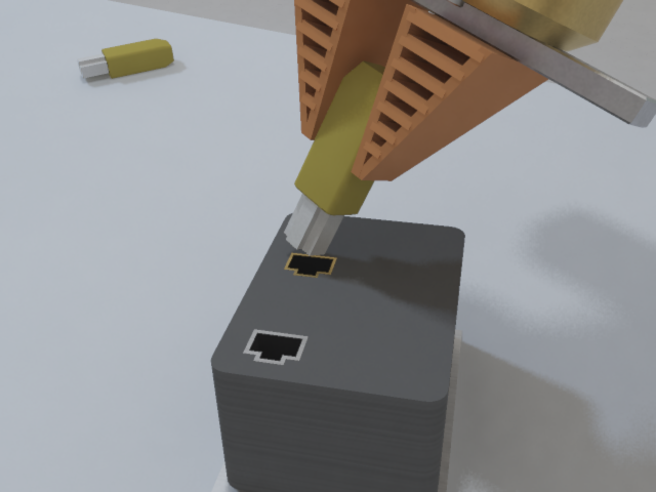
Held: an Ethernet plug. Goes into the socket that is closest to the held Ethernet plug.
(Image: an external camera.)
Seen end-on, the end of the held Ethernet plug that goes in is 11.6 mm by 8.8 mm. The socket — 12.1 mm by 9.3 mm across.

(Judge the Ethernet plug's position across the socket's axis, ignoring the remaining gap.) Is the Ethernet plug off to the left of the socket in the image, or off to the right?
It's off to the left.

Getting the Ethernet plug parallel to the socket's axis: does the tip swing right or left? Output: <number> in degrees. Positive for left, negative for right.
-26

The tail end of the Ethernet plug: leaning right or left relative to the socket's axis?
Right

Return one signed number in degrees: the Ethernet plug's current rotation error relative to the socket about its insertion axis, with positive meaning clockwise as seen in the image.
33

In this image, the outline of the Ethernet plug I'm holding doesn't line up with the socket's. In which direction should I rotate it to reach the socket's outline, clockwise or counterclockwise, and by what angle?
Counterclockwise, 33°.

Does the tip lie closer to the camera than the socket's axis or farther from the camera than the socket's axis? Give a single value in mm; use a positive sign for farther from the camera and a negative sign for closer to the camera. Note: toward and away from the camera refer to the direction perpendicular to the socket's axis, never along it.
+3

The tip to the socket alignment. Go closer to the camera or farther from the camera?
Closer

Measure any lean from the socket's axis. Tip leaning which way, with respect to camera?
Toward the camera.

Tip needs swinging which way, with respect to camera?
Away from the camera.

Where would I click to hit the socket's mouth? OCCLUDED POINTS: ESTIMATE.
(310, 263)

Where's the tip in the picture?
(303, 244)

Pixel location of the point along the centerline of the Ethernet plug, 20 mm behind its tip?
(332, 184)

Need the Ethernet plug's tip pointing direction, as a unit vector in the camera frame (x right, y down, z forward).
[-0.41, 0.82, 0.40]

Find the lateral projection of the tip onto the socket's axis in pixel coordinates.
(310, 250)

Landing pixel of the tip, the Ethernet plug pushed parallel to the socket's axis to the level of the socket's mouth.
(304, 257)

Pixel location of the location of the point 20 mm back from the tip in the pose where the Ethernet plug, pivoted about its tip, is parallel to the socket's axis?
(301, 182)

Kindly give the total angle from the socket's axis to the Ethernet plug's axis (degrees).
26
